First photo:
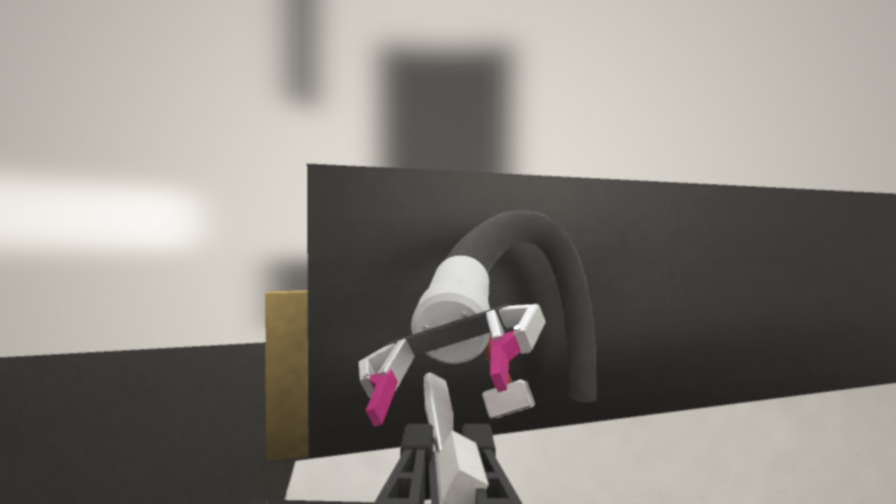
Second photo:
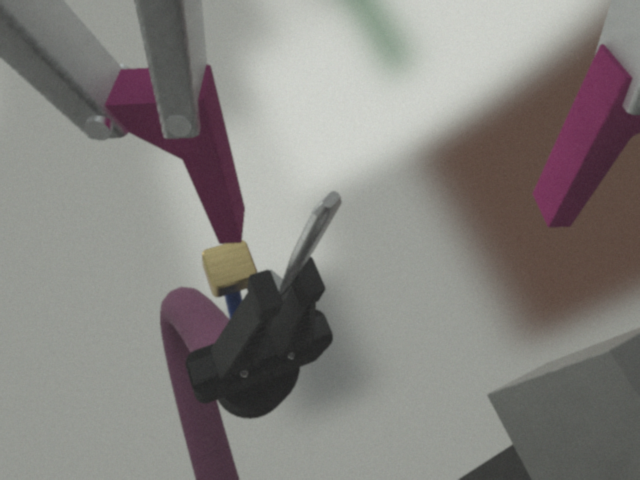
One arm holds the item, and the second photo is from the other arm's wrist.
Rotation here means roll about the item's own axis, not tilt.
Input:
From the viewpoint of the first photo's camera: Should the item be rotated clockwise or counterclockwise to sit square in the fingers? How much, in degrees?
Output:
29.9° counterclockwise
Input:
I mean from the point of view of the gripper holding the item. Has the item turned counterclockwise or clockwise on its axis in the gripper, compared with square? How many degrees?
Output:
29.9° clockwise
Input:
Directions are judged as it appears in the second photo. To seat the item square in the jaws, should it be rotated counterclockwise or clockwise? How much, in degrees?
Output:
29.9° clockwise
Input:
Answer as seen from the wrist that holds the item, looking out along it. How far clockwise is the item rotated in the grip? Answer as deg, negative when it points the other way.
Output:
29.9
